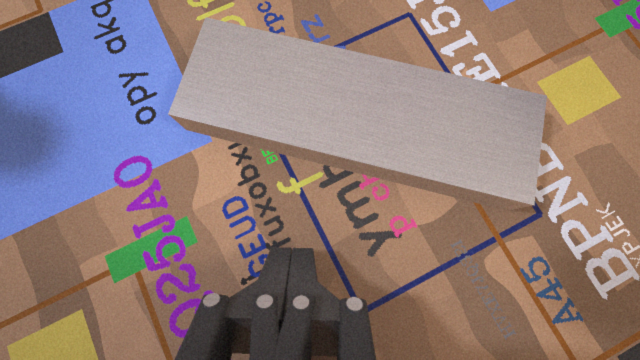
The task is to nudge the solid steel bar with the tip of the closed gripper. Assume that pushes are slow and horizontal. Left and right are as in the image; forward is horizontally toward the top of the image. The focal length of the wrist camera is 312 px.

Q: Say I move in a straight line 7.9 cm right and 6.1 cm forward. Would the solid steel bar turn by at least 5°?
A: Yes
